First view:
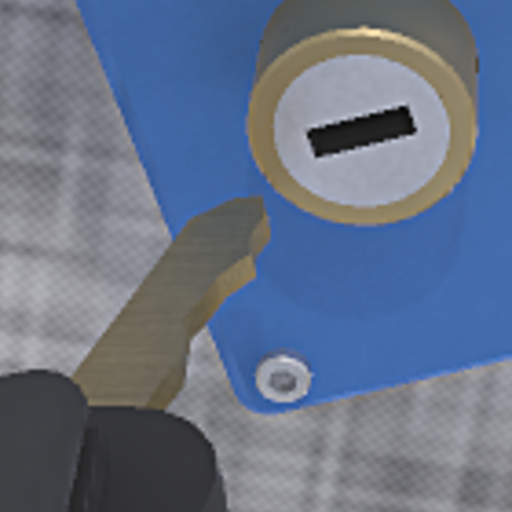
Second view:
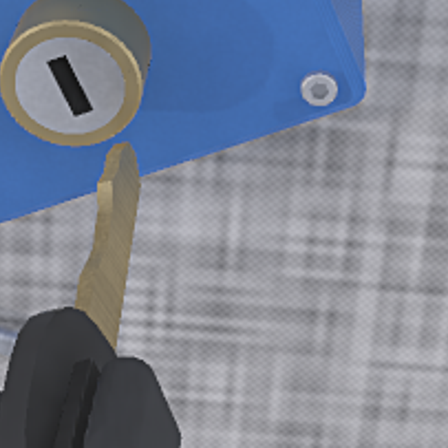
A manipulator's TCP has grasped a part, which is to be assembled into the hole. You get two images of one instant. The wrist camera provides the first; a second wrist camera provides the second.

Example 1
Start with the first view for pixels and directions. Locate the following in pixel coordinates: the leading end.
(252,207)
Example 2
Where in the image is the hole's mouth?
(361,131)
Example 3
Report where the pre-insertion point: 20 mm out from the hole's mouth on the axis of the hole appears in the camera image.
(345,288)
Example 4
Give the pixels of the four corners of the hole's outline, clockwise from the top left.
(304,130), (407,104), (417,132), (315,158)
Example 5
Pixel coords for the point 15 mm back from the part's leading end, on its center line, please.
(174,315)
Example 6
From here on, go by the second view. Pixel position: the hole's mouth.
(70,86)
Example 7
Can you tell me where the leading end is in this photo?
(125,148)
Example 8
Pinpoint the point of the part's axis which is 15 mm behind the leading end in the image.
(108,244)
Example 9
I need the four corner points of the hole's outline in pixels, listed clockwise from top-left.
(46,61), (65,54), (93,110), (74,116)
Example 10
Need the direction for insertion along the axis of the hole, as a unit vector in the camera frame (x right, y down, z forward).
[-0.01, -0.38, 0.92]
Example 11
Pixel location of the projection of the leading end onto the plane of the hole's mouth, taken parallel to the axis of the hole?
(126,142)
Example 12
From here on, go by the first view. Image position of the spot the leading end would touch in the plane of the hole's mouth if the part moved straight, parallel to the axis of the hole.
(254,196)
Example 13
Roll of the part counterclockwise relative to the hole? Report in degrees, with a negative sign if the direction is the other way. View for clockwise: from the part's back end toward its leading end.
-3
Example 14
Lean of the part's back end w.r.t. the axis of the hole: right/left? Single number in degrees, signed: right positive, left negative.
-16
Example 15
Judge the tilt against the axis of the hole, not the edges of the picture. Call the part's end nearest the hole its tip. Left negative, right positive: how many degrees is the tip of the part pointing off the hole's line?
16°
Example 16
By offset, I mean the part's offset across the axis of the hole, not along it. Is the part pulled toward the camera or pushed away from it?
pushed
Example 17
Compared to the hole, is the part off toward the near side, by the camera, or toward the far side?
Toward the far side, 7.1 mm.
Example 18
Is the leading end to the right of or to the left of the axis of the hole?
left
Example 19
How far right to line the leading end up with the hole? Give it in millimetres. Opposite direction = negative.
+7.6
